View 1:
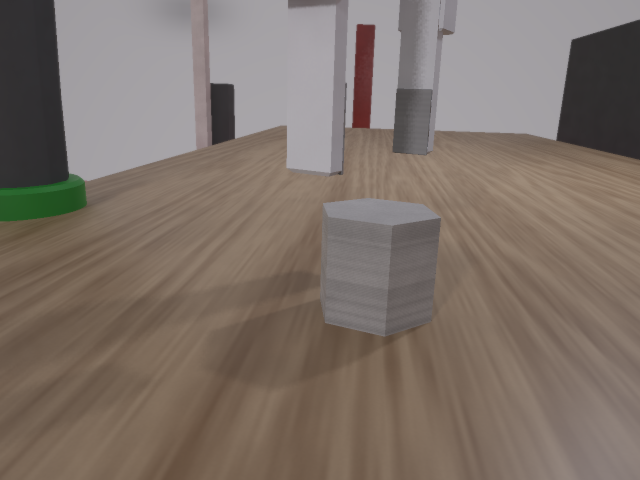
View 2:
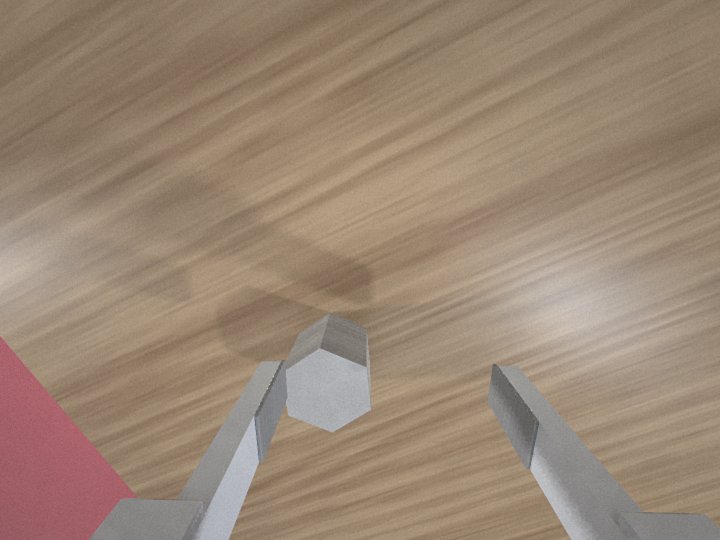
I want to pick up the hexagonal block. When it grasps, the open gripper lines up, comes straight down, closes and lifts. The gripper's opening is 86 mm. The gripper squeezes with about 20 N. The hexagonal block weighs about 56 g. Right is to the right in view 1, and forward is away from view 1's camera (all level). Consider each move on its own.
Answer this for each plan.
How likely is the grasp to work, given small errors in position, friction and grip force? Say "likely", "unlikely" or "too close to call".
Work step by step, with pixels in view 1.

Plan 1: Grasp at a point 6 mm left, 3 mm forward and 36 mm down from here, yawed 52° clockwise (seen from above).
Open fingertips: (262, 238) and (443, 237)
Their height above the table: 20 mm
Way in: clear.
Between the pads: nothing. They close 3 mm to the side of it.
Answer: unlikely

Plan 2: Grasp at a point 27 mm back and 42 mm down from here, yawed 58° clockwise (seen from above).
Open fingertips: (269, 270) and (476, 274)
Their height above the table: 14 mm
Way in: clear.
The fingers overlap it by 28 mm from their tips.
Width at the pads: 42 mm
Once gripped, the pads press on it head-on.
Weight: about 56 g
Center of mass: (375, 261), 7 mm horizontally from the middle of where it's gripped
The pads can hold that.
Answer: likely
